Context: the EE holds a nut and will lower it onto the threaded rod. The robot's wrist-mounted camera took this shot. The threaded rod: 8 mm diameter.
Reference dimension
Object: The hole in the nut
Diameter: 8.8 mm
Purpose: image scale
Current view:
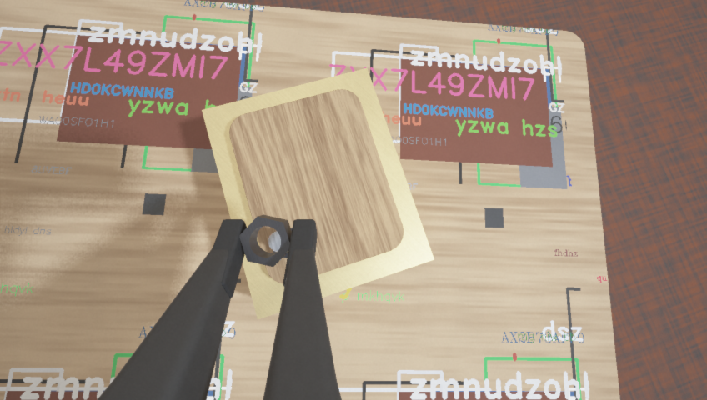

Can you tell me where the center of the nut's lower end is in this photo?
[271, 238]
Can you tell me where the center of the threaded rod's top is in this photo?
[278, 241]
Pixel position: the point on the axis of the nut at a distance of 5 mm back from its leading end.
[267, 240]
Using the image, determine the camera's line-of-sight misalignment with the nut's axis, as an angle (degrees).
17
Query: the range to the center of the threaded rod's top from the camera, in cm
11.7 cm
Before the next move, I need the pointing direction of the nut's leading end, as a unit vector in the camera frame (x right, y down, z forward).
[0.00, -0.03, 1.00]
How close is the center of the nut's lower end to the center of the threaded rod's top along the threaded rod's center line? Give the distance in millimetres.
Can't tell exactly from nearly end-on: probably 11 to 23 mm. A look from the side would settle it.
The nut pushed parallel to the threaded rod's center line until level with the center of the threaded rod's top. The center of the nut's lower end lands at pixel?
[281, 240]
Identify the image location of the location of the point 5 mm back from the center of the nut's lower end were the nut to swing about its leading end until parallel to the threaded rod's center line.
[268, 237]
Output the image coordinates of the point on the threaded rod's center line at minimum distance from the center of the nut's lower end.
[267, 238]
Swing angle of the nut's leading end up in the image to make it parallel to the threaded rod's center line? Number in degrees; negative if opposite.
-11
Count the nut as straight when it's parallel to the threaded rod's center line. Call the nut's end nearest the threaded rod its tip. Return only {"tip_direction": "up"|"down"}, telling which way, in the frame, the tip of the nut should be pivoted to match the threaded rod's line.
{"tip_direction": "down"}
